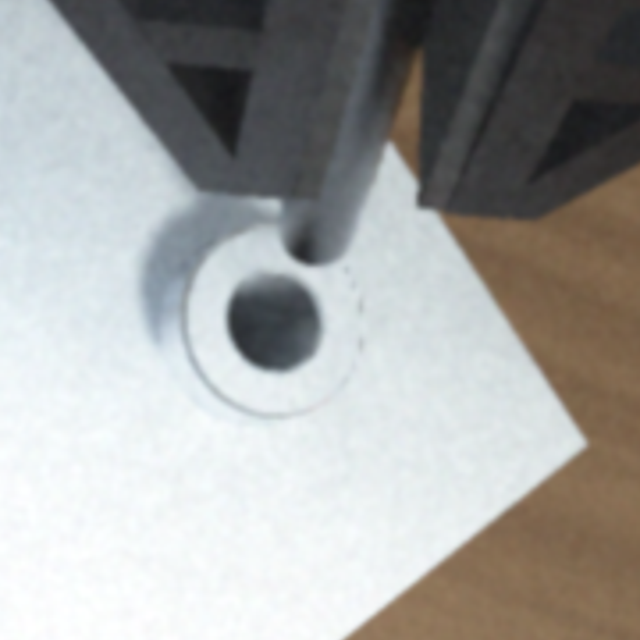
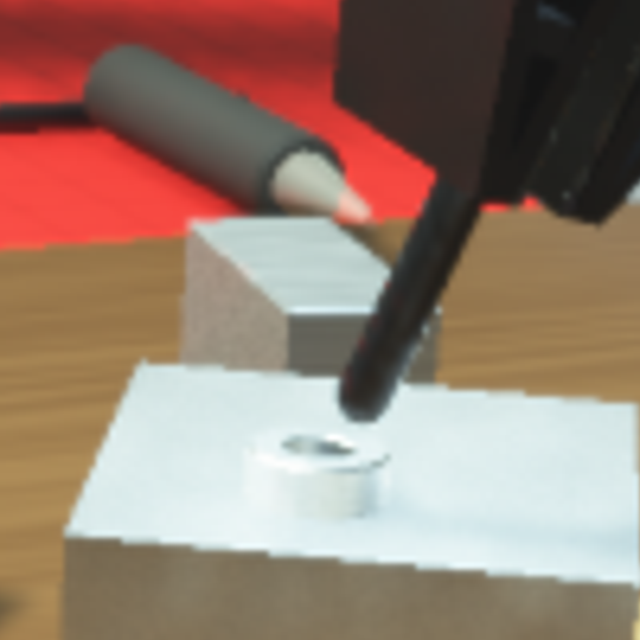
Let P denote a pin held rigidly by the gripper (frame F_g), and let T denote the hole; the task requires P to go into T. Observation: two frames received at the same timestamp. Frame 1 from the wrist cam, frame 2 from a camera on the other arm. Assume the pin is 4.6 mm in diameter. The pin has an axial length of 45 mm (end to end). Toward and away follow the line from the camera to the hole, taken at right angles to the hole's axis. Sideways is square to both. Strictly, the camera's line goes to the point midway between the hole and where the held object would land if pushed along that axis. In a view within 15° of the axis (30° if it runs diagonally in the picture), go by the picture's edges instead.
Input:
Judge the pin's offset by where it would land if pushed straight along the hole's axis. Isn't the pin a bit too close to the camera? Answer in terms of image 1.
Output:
No
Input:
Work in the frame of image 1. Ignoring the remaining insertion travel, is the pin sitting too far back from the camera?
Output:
Yes.
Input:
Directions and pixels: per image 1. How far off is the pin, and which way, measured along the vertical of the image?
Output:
3.2 mm toward the top
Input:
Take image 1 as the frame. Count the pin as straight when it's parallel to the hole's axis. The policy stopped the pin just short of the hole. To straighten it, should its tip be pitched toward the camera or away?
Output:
Its tip should be pitched toward the camera.
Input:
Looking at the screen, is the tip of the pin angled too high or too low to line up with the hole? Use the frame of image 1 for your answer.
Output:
Too low
